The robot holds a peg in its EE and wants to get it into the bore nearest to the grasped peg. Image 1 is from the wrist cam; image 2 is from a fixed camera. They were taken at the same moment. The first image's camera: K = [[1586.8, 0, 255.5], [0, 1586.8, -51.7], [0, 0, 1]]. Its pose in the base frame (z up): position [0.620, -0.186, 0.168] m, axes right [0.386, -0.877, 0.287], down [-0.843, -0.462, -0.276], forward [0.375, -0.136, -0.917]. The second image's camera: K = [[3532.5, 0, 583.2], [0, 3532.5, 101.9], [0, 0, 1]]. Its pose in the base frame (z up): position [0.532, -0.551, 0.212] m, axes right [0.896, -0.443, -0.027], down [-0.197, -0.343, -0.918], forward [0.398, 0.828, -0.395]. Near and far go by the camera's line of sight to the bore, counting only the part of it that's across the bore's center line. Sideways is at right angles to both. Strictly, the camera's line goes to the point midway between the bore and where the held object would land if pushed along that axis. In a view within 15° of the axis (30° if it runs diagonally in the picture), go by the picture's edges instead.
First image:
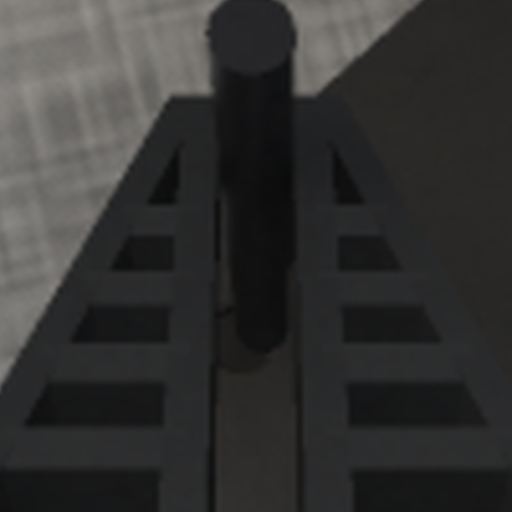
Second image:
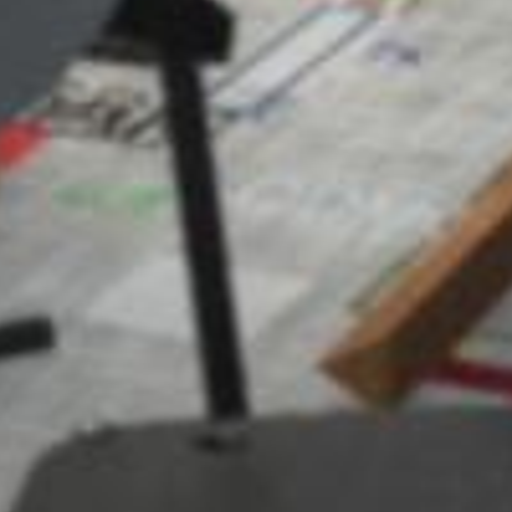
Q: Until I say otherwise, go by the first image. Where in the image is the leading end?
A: [262, 325]
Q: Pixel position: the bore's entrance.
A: [241, 336]
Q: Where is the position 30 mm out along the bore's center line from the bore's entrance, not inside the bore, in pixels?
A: [287, 241]
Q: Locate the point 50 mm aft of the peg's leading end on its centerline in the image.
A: [254, 125]
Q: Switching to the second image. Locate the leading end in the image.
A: [229, 417]
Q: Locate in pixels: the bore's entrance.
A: [219, 442]
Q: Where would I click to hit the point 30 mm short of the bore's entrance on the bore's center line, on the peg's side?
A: [205, 176]
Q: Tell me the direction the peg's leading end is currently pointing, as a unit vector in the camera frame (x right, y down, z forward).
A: [0.13, 0.99, 0.07]
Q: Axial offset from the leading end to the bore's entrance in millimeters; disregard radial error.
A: 3 mm
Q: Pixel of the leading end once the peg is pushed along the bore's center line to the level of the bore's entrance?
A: [230, 443]
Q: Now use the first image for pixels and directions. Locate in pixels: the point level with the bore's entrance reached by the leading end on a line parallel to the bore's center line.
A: [257, 333]
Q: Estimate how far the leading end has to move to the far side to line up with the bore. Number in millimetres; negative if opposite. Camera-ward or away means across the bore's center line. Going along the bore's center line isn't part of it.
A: -1
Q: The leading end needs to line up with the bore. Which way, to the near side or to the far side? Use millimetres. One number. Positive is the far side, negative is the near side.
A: -1
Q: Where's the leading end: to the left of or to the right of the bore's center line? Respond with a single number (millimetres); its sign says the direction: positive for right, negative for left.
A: 1
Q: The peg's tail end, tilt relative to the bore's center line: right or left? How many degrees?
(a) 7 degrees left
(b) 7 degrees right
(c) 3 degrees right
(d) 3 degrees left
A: a
